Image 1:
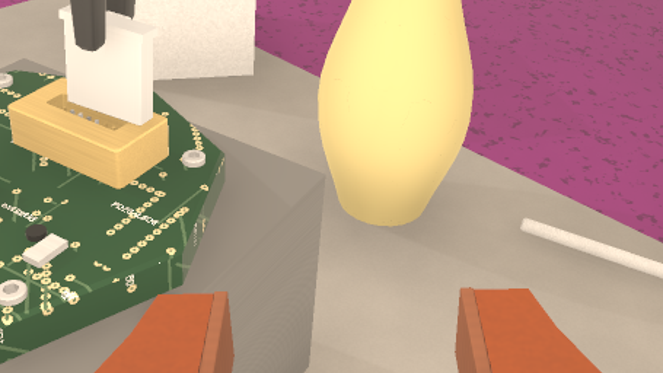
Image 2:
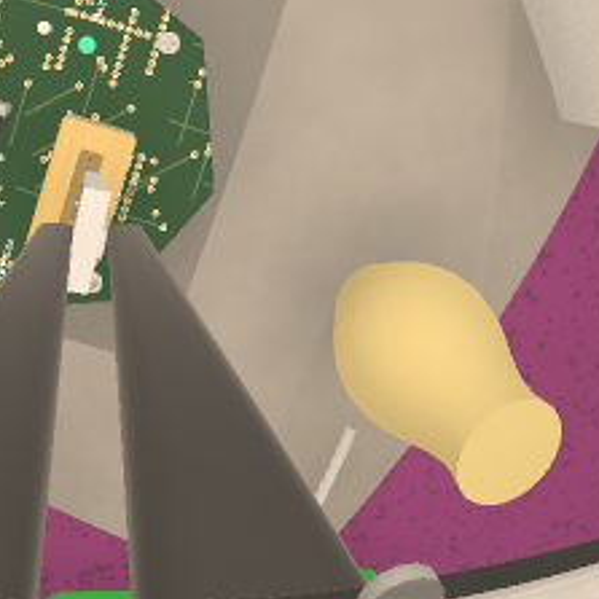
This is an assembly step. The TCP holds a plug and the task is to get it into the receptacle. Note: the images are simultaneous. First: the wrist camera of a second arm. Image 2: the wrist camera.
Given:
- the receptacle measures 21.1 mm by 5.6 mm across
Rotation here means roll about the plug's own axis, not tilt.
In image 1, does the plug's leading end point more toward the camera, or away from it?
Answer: Away
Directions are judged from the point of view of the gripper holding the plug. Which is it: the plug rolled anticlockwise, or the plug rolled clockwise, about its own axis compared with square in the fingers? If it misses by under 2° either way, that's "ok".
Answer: Clockwise
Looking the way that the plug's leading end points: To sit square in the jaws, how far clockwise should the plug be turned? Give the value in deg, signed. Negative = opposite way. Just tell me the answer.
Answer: -11.8
